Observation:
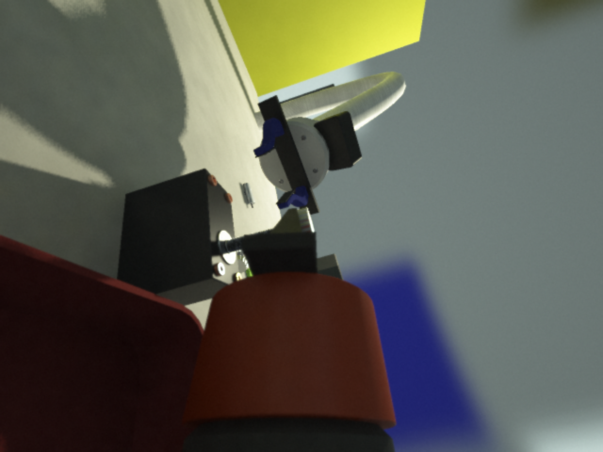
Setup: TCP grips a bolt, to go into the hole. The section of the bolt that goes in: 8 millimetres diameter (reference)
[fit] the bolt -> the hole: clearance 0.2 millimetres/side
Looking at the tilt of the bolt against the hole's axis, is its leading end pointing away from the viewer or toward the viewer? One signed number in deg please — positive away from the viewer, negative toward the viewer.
-2
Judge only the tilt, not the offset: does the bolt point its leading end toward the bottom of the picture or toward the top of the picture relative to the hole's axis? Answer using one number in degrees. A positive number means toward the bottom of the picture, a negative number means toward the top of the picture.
-1
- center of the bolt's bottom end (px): (228, 246)
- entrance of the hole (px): (227, 246)
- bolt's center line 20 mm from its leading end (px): (263, 237)
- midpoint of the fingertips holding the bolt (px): (294, 222)
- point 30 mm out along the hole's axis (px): (280, 231)
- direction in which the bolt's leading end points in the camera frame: [-0.96, 0.25, 0.07]
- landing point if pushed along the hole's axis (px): (227, 246)
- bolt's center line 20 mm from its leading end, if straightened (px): (262, 236)
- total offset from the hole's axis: 0.1 mm
